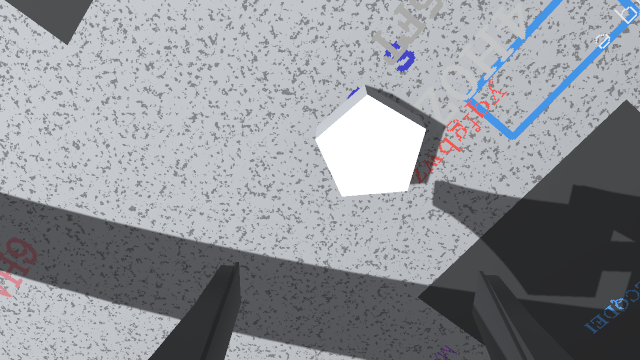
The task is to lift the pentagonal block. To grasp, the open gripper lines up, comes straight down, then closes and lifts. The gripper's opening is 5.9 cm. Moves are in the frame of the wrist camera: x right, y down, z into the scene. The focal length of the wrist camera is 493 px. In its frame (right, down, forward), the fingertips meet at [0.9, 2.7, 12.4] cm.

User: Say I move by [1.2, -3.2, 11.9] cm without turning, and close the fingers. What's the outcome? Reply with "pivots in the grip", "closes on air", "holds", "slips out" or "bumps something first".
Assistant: holds
